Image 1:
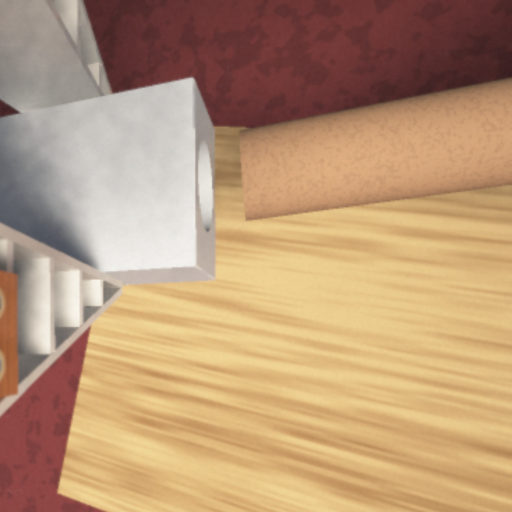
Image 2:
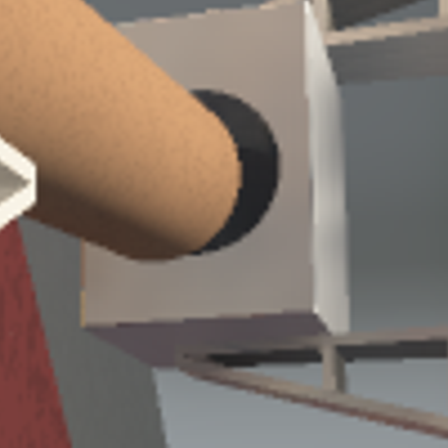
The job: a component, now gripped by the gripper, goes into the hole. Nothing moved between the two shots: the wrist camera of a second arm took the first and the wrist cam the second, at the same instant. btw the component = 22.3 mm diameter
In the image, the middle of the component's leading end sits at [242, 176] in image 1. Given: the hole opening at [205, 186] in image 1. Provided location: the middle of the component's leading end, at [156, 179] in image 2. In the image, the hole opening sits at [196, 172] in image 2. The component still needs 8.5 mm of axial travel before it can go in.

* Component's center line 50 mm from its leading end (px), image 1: [481, 137]
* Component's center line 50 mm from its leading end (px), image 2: [43, 110]
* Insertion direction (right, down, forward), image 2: [0.33, 0.02, 0.94]
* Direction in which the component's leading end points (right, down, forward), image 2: [0.38, -0.04, 0.92]
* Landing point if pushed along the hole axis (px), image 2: [168, 192]
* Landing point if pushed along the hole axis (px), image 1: [208, 181]

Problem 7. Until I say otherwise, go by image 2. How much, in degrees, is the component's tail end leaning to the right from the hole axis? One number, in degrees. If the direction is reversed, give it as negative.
-3

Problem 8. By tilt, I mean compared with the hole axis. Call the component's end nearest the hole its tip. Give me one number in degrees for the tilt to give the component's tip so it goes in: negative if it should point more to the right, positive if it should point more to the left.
+3°

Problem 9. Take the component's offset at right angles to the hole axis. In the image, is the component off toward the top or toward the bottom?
Bottom

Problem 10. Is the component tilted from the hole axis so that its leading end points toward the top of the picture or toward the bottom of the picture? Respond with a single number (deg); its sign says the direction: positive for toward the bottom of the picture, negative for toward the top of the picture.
-3

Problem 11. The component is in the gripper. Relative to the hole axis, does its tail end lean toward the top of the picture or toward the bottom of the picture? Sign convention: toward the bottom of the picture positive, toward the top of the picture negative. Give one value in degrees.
3

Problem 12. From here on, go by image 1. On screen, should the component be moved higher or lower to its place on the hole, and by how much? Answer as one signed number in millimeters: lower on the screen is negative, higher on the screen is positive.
-1.2 mm

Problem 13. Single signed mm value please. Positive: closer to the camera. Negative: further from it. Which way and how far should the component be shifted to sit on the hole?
4.5

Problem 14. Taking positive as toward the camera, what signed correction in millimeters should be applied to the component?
+4.5 mm
